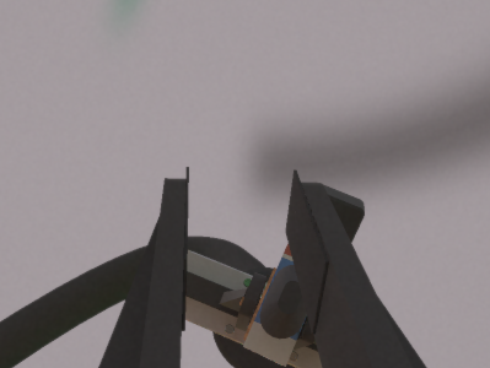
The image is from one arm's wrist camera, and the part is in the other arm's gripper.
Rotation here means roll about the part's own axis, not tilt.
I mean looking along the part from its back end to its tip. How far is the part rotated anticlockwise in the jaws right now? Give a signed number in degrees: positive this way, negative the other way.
2

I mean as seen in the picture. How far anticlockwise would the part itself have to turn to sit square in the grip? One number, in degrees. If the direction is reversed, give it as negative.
2
